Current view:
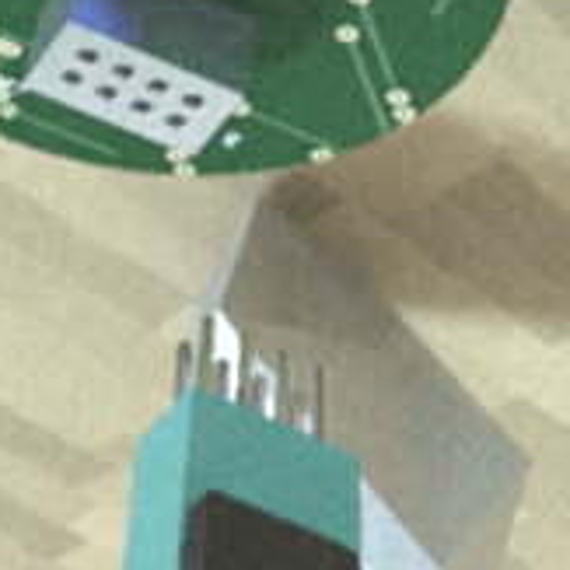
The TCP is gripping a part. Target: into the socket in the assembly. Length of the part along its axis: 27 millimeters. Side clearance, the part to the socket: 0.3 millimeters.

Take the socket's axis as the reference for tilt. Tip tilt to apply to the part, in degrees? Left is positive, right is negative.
-3.1°

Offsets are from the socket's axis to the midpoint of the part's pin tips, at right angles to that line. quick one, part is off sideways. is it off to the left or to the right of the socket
to the right

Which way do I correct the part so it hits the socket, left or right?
left

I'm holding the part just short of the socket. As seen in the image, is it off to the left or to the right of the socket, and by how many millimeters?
To the right, 14 mm

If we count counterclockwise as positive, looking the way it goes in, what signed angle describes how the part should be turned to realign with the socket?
4.3°

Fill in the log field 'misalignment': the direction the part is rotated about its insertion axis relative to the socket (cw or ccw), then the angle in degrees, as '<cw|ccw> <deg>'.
cw 4.3

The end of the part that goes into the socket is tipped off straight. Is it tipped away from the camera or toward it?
away

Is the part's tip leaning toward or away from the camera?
It's leaning away from the camera.
